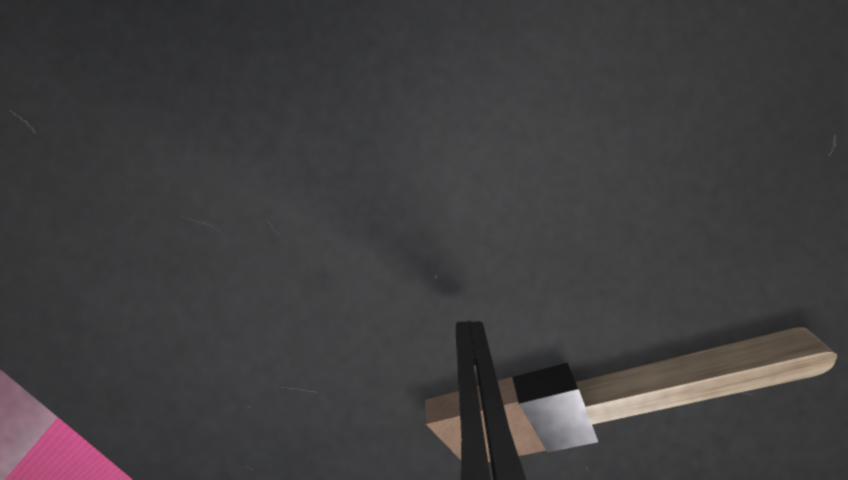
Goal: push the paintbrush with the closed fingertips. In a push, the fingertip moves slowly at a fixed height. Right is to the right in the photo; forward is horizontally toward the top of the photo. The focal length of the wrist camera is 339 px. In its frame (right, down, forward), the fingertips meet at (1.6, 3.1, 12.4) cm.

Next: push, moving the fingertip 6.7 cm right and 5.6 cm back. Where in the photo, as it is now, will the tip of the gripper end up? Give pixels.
(603, 402)

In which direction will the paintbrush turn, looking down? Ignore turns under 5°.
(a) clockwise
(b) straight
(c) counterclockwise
a

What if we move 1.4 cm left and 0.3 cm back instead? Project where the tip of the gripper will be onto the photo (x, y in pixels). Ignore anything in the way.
(431, 329)

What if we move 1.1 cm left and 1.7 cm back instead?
(438, 352)

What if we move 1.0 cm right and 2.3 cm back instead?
(489, 362)
